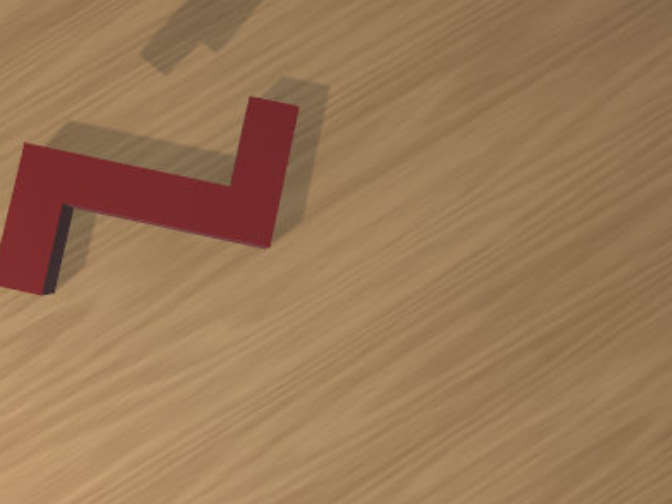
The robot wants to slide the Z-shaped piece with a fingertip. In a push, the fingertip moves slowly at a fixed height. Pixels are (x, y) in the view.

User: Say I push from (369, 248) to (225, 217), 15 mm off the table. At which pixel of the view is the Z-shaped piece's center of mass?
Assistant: (149, 197)

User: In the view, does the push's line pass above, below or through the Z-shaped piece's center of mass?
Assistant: Through it

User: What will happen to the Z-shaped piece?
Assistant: It slides along with almost no turn.
